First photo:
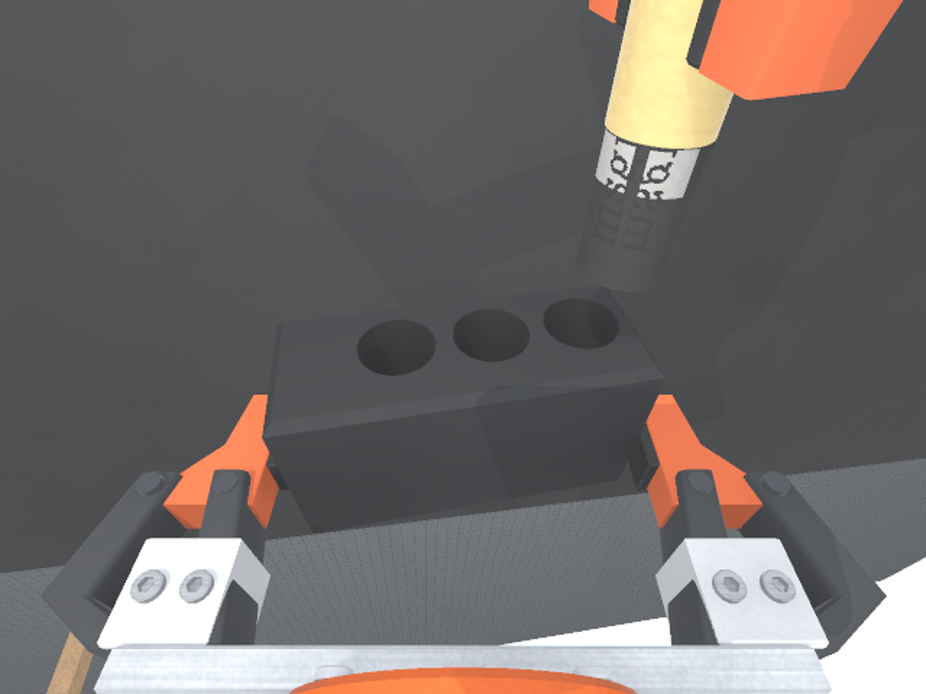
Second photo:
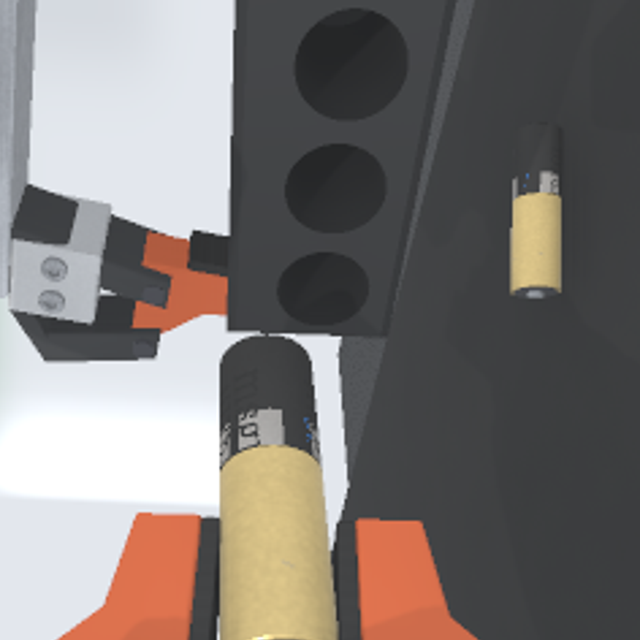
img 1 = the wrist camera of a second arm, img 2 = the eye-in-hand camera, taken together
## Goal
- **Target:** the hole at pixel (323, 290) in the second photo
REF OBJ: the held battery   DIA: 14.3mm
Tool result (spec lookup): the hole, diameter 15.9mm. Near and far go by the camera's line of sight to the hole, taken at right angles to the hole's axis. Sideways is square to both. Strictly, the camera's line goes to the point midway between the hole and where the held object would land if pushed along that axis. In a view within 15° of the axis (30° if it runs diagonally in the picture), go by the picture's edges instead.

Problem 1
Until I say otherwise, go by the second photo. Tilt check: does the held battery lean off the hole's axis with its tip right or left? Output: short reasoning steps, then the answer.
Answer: Tip at (265, 366)
30 mm back along its center line: (273, 526)
If it were straight, that would be at (265, 522)
The difference has a component of 7.4 px right
At about 7.6 px/mm, that's 7.4 / 7.6 = 1.0 mm
Its back end leans asin(1.0 / 30) = 2° that way, so its tip points left
=> Left
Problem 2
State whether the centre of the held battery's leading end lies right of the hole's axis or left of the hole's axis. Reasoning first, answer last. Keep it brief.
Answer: Tip at (265, 366), hole at (323, 290)
Gap along the axis ≈ 21.1 mm
Pushed straight in, it lands at (265, 282)
Its miss has a component of 57.3 px left
Scale that way ≈ 5.84 px/mm
Offset = 57.3 / 5.84 = 9.8 mm
=> Left
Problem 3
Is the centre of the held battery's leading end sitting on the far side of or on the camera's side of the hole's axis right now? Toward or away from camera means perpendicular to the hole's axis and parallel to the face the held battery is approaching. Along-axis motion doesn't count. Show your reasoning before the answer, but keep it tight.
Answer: The second photo: tip at (265, 366), hole at (323, 290)
The first photo: tip at (618, 268), hole at (580, 322)
Let g be the gap along the axis, d the offset away from the second photo's camera, and s the offset to the right in the second photo
s ≈ -9.8 mm
In the second photo it looks 10.8 mm out along the axis: 0.62 g + 0.79 d + 0.04 s = 10.8
In the first photo it looks 3.8 mm across the axis (right is positive): 0.82 d - 0.58 s = 3.8
Solving: g = 21.0 mm, d = -2.3 mm
=> Camera's side
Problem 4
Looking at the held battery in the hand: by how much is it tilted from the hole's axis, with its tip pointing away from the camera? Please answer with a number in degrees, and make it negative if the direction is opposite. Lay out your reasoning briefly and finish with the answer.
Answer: Tip at (265, 366)
30 mm back along its center line: (273, 526)
If it were straight, that would be at (265, 522)
The difference has a component of 4.6 px away from the camera
At about 4.6 px/mm, that's 4.6 / 4.6 = 1.0 mm
Its back end leans asin(1.0 / 30) = 2° that way, so its tip points towards the camera
=> -2
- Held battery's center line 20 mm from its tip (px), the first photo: (655, 143)
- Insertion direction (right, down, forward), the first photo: [0.00, 0.70, 0.71]
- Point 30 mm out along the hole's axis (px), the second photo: (332, 416)
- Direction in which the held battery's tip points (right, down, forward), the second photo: [-0.03, -0.76, 0.65]
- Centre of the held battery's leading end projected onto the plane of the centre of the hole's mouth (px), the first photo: (593, 356)
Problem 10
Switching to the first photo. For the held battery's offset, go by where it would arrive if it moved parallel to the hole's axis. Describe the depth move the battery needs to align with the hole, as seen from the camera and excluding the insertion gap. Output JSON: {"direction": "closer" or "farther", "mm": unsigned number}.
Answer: {"direction": "farther", "mm": 9.2}
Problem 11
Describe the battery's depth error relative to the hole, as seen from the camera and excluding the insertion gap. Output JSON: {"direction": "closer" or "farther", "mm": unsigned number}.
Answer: {"direction": "closer", "mm": 9.2}
